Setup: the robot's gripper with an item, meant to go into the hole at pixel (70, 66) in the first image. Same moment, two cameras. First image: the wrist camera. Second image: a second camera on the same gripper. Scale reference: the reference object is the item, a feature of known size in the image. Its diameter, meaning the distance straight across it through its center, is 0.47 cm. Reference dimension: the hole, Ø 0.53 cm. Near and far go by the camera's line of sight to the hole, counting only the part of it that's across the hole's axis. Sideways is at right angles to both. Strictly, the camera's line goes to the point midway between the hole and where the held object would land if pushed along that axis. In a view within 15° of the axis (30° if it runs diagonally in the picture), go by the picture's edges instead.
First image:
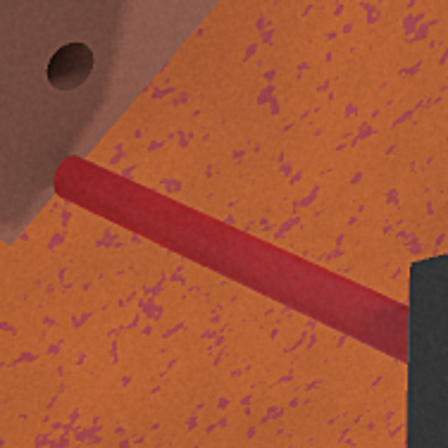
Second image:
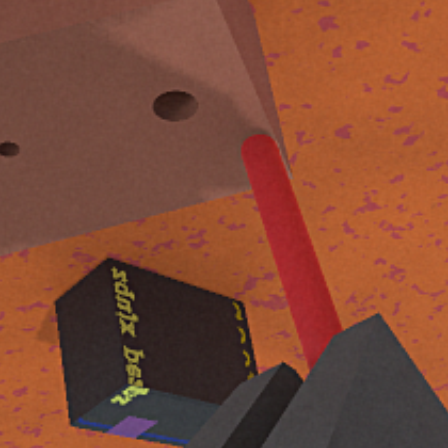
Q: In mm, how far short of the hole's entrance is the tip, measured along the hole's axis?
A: 2.3 mm
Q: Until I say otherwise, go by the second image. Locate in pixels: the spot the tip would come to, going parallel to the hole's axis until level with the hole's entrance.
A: (256, 136)
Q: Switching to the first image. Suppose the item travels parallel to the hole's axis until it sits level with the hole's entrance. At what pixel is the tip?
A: (59, 165)
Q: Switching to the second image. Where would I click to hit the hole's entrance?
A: (175, 106)
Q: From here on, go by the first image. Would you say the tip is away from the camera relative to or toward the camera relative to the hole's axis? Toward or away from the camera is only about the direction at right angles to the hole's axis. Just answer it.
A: Away
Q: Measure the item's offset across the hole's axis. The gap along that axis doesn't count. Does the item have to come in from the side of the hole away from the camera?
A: Yes
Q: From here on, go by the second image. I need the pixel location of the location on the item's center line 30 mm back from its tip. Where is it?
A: (309, 300)
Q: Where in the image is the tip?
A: (259, 150)
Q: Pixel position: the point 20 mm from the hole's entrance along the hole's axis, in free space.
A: (201, 242)
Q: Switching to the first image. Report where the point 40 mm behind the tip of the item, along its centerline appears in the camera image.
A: (386, 325)
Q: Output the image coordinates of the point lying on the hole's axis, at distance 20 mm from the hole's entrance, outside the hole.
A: (176, 172)
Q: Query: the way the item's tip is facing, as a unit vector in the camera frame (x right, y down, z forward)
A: [-0.76, -0.41, 0.50]
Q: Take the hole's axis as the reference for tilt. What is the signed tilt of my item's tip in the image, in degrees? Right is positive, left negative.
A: -17°
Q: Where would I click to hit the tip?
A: (69, 176)
